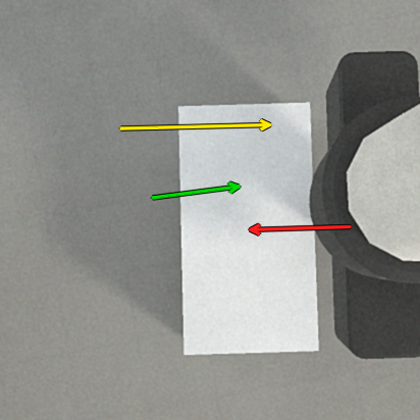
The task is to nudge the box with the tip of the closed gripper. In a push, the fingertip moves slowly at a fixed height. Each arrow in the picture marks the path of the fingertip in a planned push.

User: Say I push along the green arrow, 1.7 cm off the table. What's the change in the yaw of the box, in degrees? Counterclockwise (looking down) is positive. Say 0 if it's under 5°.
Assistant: -22
